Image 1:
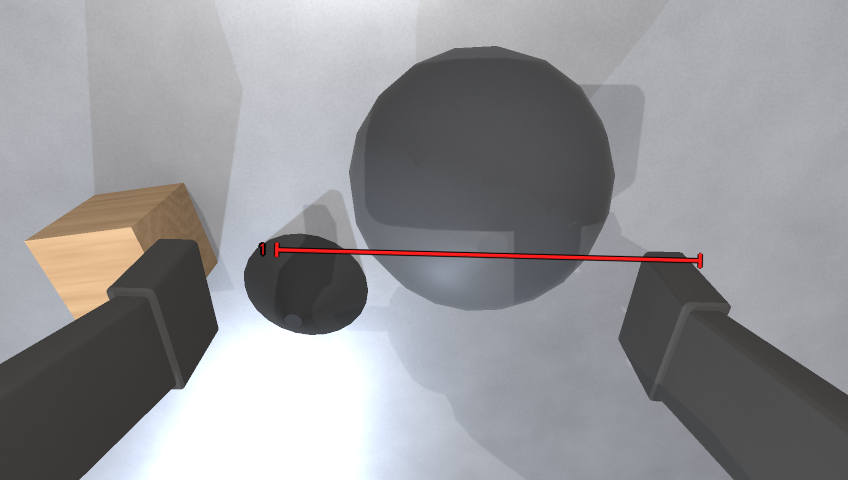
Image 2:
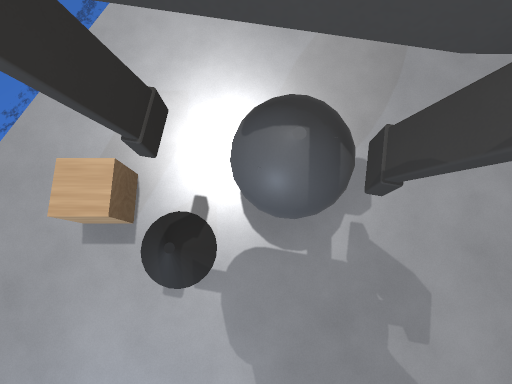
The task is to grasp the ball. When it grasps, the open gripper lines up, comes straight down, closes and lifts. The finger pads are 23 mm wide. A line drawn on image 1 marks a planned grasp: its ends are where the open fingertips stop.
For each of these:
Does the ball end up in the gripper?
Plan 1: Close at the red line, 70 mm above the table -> No
